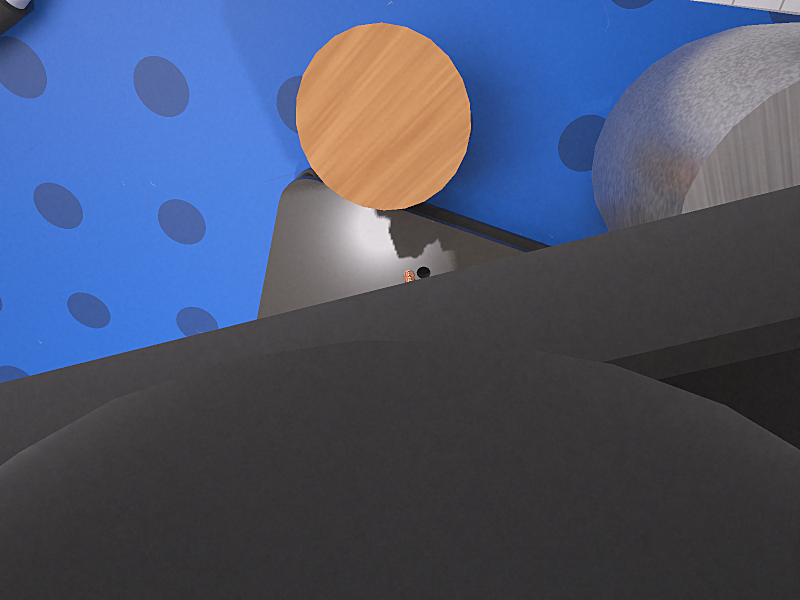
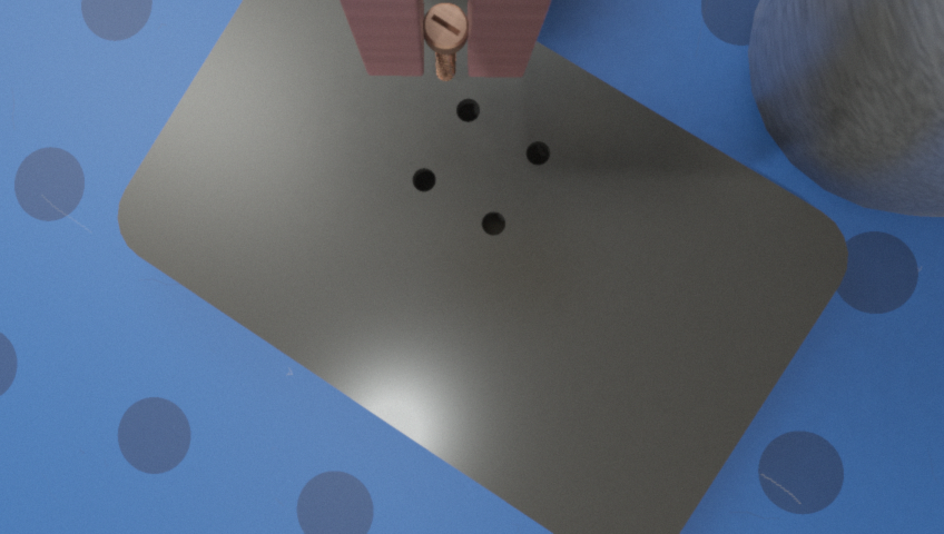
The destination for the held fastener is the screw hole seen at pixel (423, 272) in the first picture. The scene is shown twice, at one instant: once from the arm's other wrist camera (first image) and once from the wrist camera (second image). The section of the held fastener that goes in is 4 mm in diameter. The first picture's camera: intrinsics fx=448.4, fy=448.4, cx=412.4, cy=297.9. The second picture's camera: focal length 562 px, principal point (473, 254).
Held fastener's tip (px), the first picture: (409, 274)
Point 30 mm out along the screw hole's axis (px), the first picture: (420, 314)
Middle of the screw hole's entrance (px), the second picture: (468, 110)
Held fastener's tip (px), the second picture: (445, 72)
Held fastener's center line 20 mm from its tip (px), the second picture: (445, 32)
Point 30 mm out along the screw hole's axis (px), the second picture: (454, 59)
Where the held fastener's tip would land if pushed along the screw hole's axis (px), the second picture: (451, 87)
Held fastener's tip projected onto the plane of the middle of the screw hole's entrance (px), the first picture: (410, 262)

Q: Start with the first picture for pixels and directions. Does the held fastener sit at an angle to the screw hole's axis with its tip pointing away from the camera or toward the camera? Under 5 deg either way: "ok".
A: ok

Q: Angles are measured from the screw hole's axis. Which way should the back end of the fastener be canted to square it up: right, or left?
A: It should be canted left.

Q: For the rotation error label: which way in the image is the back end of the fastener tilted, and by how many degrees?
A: Right, 6°

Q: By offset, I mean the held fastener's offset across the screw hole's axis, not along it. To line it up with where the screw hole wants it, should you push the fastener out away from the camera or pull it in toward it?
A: Push out

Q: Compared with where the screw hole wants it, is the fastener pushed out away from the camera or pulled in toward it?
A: Pulled in

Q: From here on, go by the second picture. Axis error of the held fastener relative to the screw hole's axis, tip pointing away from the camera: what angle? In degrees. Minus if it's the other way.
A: 3

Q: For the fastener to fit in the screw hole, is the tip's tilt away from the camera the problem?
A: Yes
